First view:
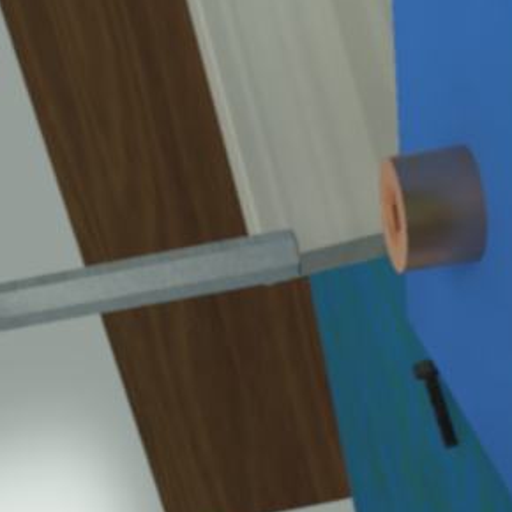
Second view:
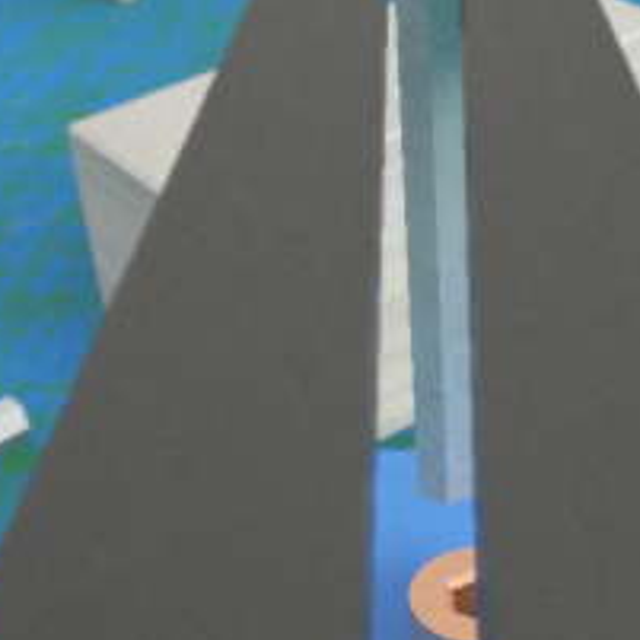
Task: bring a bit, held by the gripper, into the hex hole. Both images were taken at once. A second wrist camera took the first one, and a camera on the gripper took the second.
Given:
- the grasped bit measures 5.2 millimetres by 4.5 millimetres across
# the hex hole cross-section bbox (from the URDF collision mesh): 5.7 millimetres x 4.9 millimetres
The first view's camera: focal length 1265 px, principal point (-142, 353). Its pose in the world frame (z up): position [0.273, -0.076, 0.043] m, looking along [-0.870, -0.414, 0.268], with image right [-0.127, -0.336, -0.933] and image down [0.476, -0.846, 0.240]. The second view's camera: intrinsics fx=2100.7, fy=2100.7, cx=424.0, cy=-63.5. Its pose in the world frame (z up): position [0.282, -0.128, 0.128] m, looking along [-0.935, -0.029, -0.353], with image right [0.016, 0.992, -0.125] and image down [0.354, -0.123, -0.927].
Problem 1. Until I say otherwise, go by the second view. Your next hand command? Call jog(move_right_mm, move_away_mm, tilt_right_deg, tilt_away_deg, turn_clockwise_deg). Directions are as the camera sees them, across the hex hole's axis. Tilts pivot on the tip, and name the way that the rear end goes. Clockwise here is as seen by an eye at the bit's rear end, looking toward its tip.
jog(2.9, -0.6, 2, 2, -4)
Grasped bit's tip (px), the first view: (296, 252)
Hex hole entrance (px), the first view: (392, 215)
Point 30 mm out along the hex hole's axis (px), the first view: (91, 260)
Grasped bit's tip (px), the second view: (447, 487)
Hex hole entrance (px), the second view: (485, 594)
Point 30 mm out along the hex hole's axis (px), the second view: (486, 247)
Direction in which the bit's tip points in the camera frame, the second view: [0.04, 0.93, 0.37]
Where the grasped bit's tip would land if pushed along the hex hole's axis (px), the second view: (448, 589)
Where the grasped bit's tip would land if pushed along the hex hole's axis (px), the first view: (391, 238)
